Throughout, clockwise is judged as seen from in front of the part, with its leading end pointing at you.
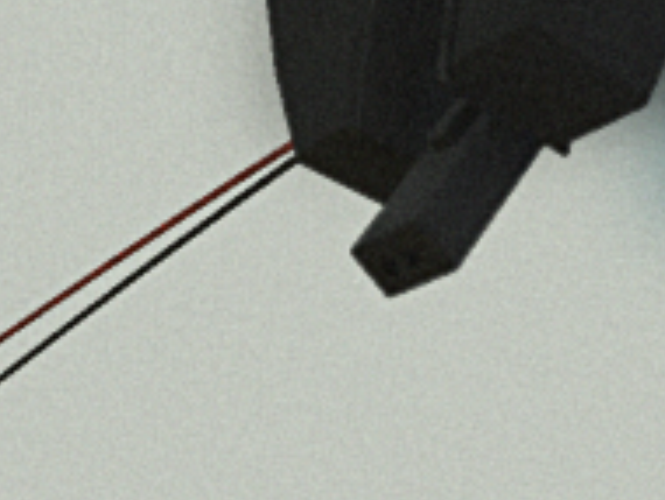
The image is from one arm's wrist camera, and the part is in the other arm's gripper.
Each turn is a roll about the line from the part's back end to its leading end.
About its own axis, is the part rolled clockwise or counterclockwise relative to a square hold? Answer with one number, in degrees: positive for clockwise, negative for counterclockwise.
0.3
